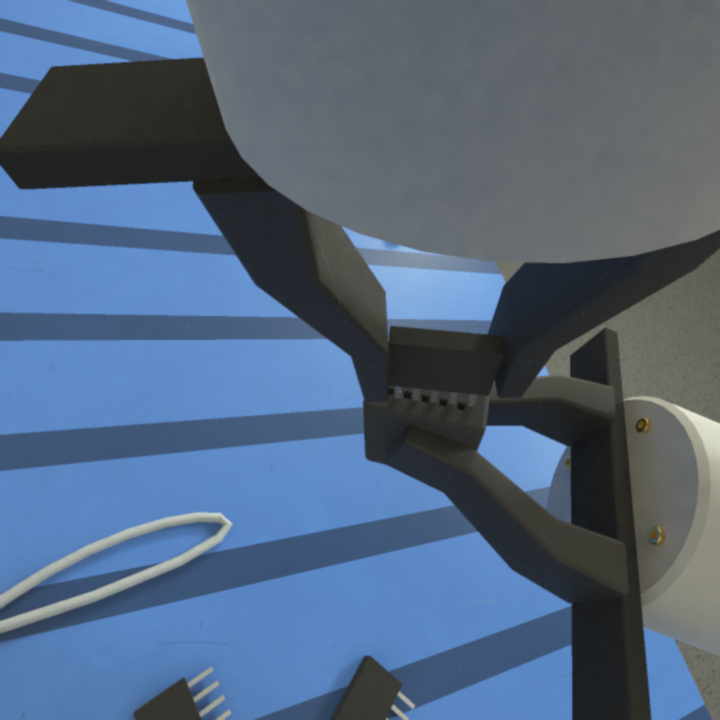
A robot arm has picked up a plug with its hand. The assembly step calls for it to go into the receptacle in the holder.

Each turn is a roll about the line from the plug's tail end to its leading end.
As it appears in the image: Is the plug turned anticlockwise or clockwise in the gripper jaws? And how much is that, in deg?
Clockwise, 8 degrees
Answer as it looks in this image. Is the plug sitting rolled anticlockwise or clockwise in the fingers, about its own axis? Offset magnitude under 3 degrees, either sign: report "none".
Clockwise
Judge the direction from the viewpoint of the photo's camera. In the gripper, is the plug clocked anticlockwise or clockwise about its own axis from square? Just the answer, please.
Clockwise
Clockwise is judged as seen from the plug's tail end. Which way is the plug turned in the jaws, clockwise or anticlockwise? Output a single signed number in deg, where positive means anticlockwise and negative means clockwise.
-8
